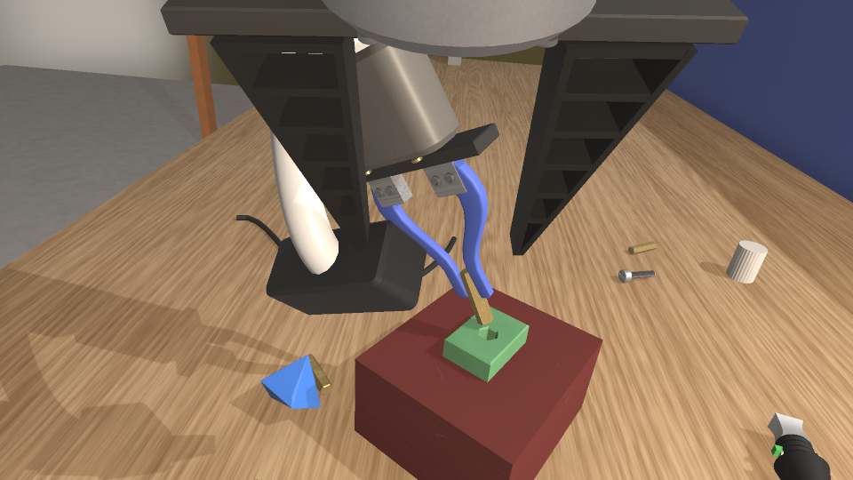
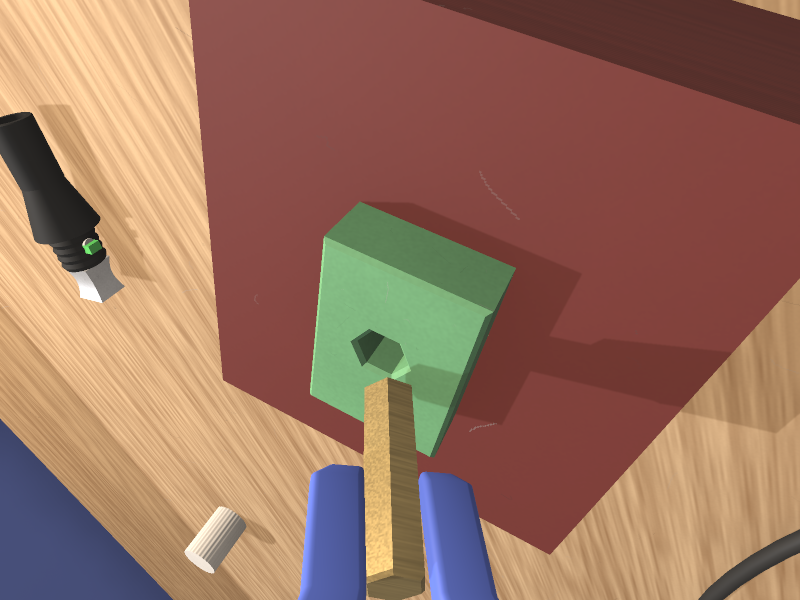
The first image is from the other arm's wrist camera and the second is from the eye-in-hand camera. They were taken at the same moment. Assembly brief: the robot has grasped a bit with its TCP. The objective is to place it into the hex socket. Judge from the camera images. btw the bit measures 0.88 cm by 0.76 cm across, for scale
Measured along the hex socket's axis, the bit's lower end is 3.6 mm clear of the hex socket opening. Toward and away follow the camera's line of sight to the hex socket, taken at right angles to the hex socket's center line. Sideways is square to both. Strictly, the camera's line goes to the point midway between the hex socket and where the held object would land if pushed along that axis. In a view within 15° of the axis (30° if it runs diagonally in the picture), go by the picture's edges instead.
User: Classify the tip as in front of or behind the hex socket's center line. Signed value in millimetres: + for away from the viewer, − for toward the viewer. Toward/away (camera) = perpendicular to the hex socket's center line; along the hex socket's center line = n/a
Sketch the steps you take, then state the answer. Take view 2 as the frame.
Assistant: View 2: tip at (388, 392), hex socket at (380, 355)
View 1: tip at (486, 321), hex socket at (488, 333)
Let g be the gap along the axis, d the offset away from view 2's camera, and s the offset to the right in view 2
s ≈ 4.5 mm
In view 2 it looks 4.2 mm out along the axis: 0.79 g + 0.61 d - 0.02 s = 4.2
In view 1 it looks -2.1 mm across the axis (right is positive): 0.61 d - 0.79 s = -2.1
Solving: g = 3.6 mm, d = 2.4 mm
Answer: 2.4
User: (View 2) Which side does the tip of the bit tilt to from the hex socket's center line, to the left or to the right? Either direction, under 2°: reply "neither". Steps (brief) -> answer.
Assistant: Tip at (388, 392)
30 mm back along its center line: (394, 582)
If it were straight, that would be at (284, 558)
The difference has a component of 103.8 px to the right
At about 8.09 px/mm, that's 103.8 / 8.09 = 12.8 mm
Its back end leans asin(12.8 / 30) = 25° that way, so its tip points to the left
Answer: Left
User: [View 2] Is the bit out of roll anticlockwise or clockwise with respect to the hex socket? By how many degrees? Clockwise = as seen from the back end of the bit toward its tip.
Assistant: 18° clockwise
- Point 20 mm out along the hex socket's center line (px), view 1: (493, 302)
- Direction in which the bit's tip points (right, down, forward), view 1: [0.34, 0.91, 0.25]
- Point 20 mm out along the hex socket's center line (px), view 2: (316, 448)
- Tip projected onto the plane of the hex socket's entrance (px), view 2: (398, 377)
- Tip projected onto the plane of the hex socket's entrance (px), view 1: (485, 327)
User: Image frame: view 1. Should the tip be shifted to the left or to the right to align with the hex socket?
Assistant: Right
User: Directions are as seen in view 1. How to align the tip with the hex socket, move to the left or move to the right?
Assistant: Right
